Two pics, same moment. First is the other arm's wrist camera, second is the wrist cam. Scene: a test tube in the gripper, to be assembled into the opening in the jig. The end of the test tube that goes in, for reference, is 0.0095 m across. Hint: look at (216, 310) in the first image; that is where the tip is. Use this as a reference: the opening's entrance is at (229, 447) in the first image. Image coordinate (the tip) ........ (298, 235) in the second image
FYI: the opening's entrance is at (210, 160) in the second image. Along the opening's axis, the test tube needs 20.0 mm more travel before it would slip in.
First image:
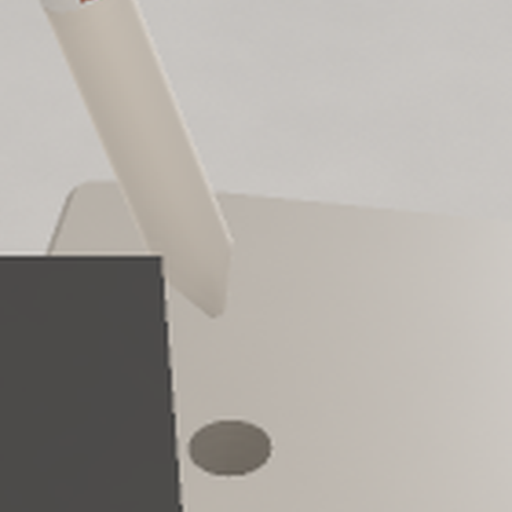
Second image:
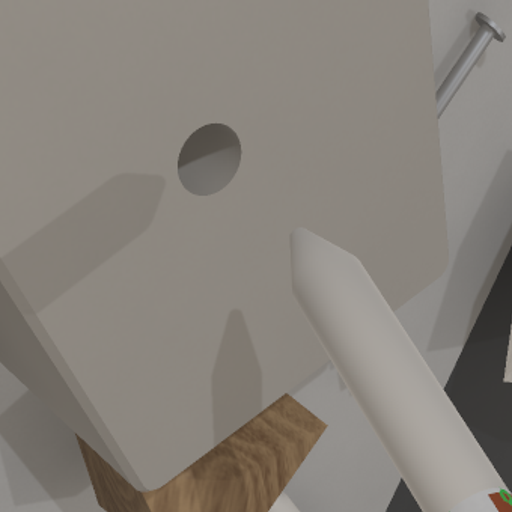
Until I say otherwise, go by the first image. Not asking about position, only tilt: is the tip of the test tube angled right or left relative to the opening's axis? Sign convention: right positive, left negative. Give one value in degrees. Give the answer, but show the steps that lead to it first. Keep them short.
Tip at (216, 310)
30 mm back along its center line: (131, 106)
If it were straight, that would be at (211, 97)
The difference has a component of 80.0 px left
At about 9.12 px/mm, that's 80.0 / 9.12 = 8.8 mm
Its back end leans asin(8.8 / 30) = 17° that way, so its tip points right
Answer: 17
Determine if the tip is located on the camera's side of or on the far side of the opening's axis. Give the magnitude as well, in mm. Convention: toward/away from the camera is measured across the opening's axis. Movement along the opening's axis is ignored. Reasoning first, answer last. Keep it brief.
The first image: tip at (216, 310), opening at (229, 447)
The second image: tip at (298, 235), opening at (210, 160)
Let g be the gap along the axis, d the offset away from the first image's camera, and s the offset to the right in the first image
s ≈ -1.3 mm
In the first image it looks 16.1 mm out along the axis: 0.74 g + 0.67 d = 16.1
In the second image it looks 12.9 mm out along the axis: 0.72 g - 0.66 d + 0.21 s = 12.9
Solving: g = 20.0 mm, d = 1.9 mm
Answer: far side, 1.9 mm
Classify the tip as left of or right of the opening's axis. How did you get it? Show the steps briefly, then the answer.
Tip at (216, 310), opening at (229, 447)
Gap along the axis ≈ 20.0 mm
Pushed straight in, it lands at (219, 438)
Its miss has a component of 10.3 px left
Scale that way ≈ 8.19 px/mm
Offset = 10.3 / 8.19 = 1.3 mm
Answer: left
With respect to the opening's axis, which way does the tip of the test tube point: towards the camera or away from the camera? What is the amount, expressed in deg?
towards, 1°
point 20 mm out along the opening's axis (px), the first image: (227, 320)
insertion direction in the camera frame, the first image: [0.03, 0.70, 0.72]
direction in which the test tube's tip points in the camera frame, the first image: [0.32, 0.67, 0.67]
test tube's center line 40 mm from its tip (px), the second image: (448, 473)
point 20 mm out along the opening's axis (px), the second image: (310, 237)
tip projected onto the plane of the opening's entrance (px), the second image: (197, 156)
